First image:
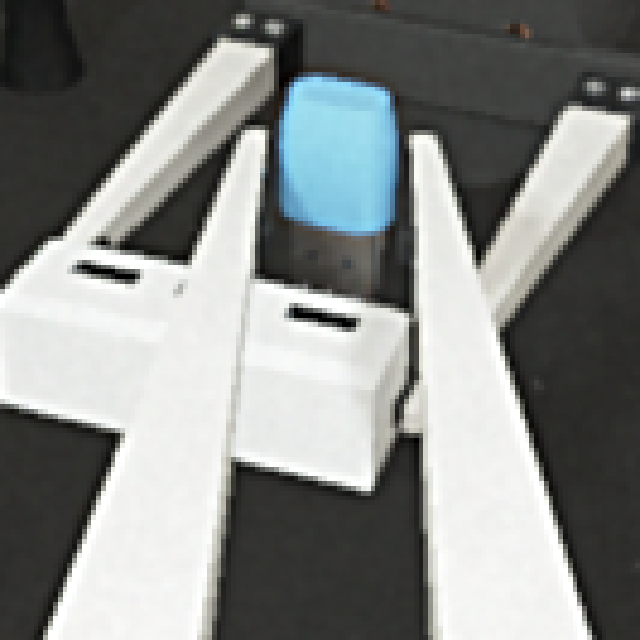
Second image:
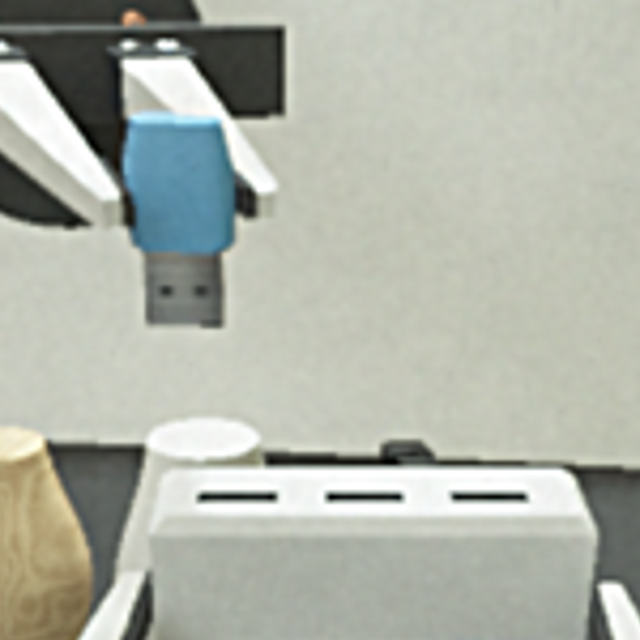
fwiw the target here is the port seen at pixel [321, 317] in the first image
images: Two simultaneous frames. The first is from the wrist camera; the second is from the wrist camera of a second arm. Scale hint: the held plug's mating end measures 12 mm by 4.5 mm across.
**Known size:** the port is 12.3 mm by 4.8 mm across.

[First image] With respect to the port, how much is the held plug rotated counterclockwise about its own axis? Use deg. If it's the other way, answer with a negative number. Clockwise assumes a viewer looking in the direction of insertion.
-2
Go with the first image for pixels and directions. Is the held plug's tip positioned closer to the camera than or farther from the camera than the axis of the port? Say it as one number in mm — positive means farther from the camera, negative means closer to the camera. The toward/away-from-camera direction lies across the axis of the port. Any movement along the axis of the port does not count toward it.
-21.0
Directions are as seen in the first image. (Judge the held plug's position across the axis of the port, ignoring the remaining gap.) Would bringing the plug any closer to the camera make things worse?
Yes
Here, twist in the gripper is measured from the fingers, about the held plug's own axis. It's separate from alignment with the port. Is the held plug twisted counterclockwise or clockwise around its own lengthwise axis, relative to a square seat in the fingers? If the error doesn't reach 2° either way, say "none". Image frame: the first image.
Clockwise
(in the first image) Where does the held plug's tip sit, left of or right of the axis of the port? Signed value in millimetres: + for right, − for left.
1.9
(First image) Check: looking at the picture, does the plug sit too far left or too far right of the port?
Too far right
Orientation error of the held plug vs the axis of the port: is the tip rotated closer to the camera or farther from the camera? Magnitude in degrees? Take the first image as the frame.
0°
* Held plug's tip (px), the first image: [335, 285]
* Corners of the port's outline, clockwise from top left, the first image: [290, 302], [362, 317], [353, 333], [280, 318]
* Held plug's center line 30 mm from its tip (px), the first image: [339, 95]
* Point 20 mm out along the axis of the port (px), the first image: [323, 210]
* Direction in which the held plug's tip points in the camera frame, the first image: [-0.02, 0.88, 0.47]
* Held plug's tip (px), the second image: [187, 323]
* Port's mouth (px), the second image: [238, 496]
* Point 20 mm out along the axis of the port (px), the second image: [234, 369]
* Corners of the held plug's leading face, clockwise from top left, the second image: [150, 317], [227, 319], [224, 328], [146, 326]
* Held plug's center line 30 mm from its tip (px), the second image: [177, 120]
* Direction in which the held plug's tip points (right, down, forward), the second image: [-0.03, 0.87, 0.49]
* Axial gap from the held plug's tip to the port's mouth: 20.5 mm
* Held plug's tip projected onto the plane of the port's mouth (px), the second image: [192, 445]
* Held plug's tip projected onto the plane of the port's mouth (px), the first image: [332, 400]
